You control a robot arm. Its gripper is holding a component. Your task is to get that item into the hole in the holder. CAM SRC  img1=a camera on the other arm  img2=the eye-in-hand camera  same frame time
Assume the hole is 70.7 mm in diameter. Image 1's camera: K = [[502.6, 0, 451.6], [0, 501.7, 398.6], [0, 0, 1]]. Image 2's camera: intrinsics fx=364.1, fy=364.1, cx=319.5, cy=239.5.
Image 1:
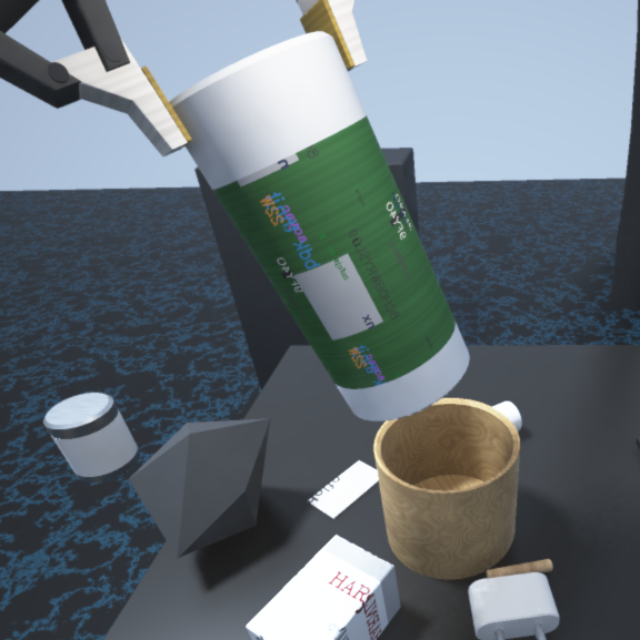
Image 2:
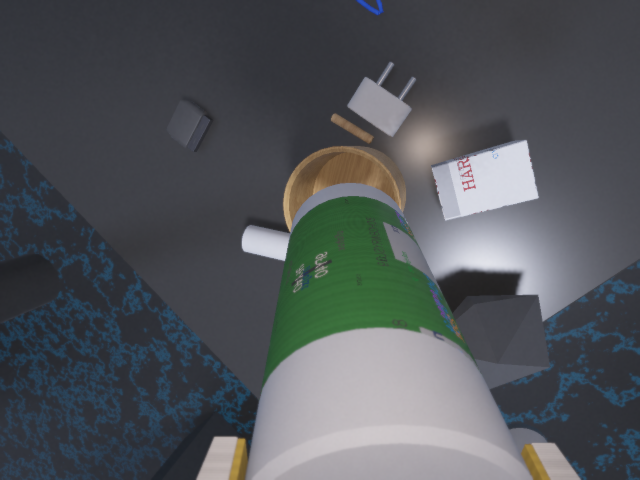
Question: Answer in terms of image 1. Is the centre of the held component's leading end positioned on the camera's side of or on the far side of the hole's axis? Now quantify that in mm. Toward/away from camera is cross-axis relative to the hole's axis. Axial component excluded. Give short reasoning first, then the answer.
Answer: Image 1: leading end at (410, 380), hole at (446, 439)
Image 2: leading end at (348, 237), hole at (339, 208)
Let g be the gap along the axis, d the offset away from image 1's camera, and s the offset to the right in image 1
s ≈ -16.2 mm
In image 1 it looks 29.1 mm out along the axis: 0.77 g + 0.64 d + 0.03 s = 29.1
In image 2 it looks 5.2 mm out along the axis: 0.27 g + 0.93 d + 0.27 s = 5.2
Solving: g = 39.4 mm, d = -1.1 mm
Answer: camera's side, 1.1 mm
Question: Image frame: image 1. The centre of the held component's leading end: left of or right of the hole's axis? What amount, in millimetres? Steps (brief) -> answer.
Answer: Leading end at (410, 380), hole at (446, 439)
Gap along the axis ≈ 39.4 mm
Pushed straight in, it lands at (416, 443)
Its miss has a component of 30.7 px left
Scale that way ≈ 1.89 px/mm
Offset = 30.7 / 1.89 = 16.2 mm
Answer: left, 16.2 mm
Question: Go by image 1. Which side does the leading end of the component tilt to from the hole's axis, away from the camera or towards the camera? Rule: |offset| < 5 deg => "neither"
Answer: neither
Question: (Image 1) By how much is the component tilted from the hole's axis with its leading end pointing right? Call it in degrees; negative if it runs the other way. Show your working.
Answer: Leading end at (410, 380)
50 mm back along its center line: (362, 289)
If it were straight, that would be at (401, 282)
The difference has a component of 39.8 px left
At about 2.36 px/mm, that's 39.8 / 2.36 = 16.9 mm
Its back end leans asin(16.9 / 50) = 20° that way, so its leading end points right
Answer: 20
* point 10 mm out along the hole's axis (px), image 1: (446, 424)
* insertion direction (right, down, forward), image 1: [0.03, 0.82, 0.58]
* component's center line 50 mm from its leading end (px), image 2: (355, 291)
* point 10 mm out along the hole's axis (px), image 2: (336, 210)
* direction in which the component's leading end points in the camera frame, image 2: [0.01, -0.46, 0.89]
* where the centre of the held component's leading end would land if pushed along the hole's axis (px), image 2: (360, 222)
